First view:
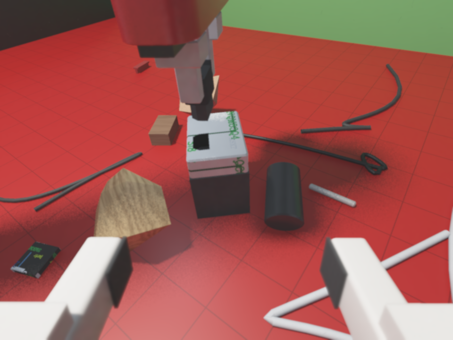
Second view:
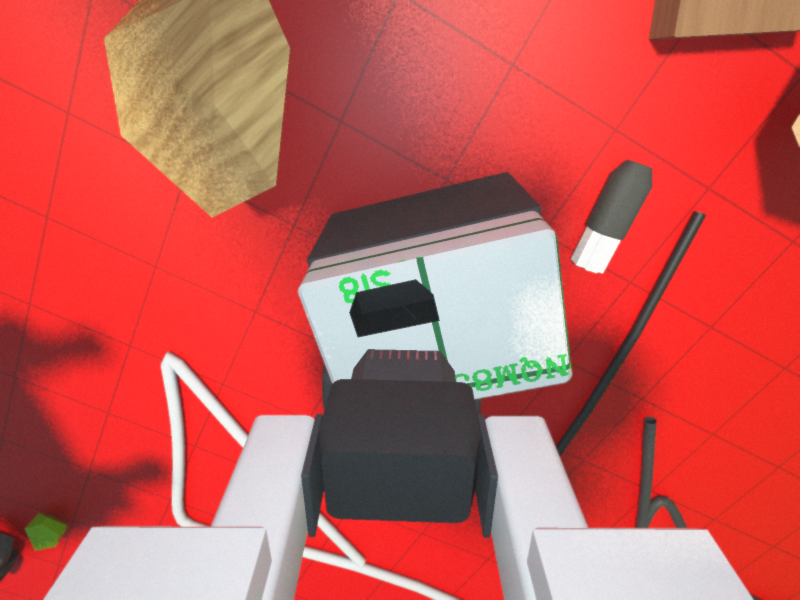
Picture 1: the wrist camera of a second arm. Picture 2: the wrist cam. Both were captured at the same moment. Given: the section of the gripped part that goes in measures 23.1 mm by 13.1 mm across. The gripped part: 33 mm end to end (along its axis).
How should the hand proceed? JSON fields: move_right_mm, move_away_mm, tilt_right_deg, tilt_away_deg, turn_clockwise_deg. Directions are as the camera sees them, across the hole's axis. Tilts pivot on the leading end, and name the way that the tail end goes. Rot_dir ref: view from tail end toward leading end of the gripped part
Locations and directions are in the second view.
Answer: {"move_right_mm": -3.7, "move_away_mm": -3.8, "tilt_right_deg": 1, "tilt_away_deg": 0, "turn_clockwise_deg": -14}
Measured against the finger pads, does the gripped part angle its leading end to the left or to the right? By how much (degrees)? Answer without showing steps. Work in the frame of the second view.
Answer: Right, 2 deg
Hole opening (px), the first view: (200, 141)
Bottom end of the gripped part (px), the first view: (202, 113)
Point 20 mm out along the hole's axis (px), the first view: (197, 121)
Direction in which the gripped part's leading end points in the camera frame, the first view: [0.07, 0.73, 0.68]
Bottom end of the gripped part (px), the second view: (403, 373)
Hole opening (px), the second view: (392, 308)
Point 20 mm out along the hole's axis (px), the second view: (389, 346)
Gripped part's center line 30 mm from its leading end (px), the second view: (398, 474)
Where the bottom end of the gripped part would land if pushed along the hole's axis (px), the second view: (405, 320)
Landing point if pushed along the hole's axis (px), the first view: (206, 139)
